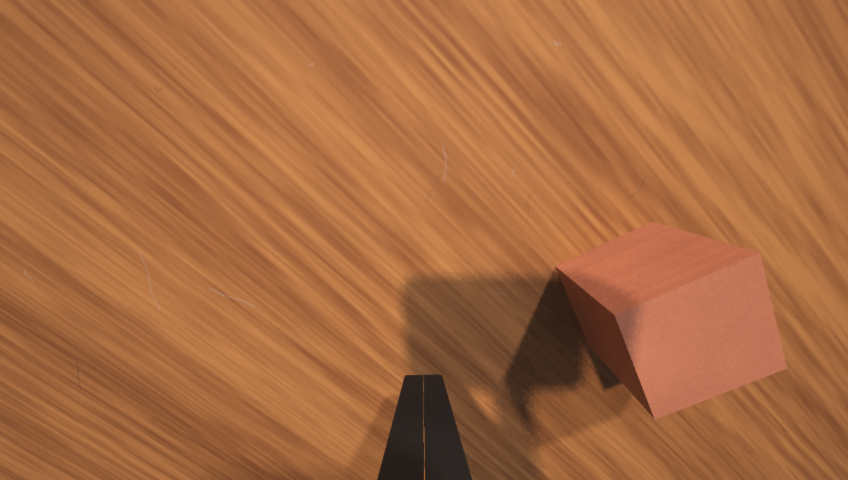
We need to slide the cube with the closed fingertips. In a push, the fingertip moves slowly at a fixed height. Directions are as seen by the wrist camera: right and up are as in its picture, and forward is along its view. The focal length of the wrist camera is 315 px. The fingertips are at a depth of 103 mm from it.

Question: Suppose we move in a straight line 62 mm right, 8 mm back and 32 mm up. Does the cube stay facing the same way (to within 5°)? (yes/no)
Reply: no

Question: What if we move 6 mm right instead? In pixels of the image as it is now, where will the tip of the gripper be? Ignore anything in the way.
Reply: (440, 385)

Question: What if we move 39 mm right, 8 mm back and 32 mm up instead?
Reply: (554, 291)

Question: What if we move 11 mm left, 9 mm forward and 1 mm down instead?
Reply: (393, 377)

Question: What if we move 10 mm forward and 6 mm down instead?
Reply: (423, 390)
